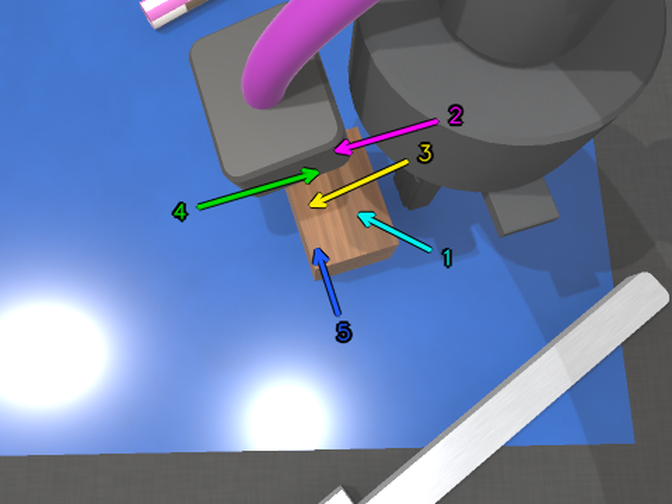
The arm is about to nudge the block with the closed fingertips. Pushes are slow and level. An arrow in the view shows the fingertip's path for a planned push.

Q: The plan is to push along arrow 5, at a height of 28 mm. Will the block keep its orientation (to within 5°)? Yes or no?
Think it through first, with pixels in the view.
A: The push goes from (338, 313) to (317, 250).
In the view, it goes mostly up.
The center of mass is at (335, 206). Projected to the push's height, it's at (336, 198).
The push's line passes left of the center of mass.
Pushing up, left of the center of mass, turns it clockwise.
Answer: No
